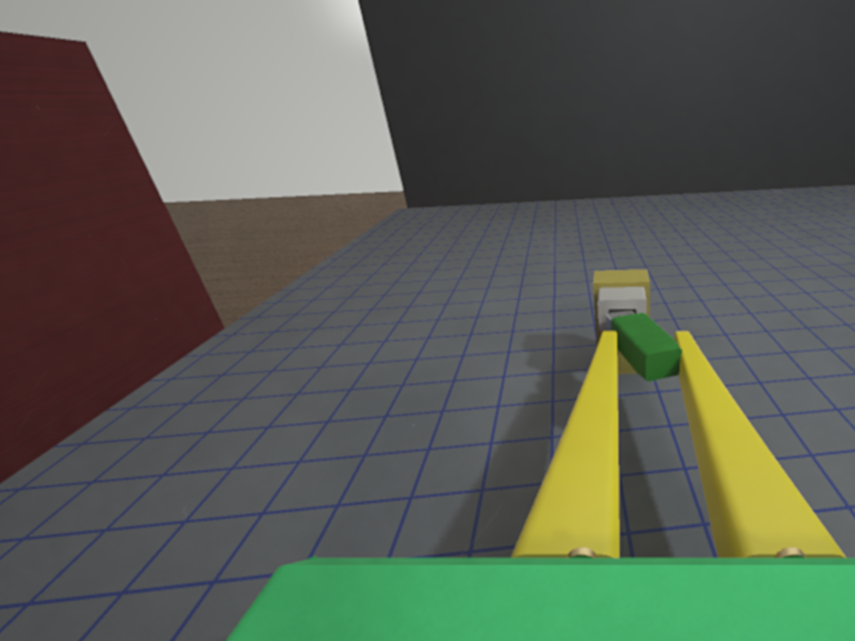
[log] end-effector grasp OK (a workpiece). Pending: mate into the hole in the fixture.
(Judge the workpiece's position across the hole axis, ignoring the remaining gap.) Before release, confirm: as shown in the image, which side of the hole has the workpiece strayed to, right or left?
Left
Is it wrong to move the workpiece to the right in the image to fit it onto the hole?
No
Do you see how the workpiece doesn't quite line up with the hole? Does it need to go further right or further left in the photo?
It needs to go further right.
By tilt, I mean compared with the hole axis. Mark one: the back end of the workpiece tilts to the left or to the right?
right
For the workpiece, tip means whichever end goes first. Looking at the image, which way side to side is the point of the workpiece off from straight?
Left
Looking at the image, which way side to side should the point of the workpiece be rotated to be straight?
Right
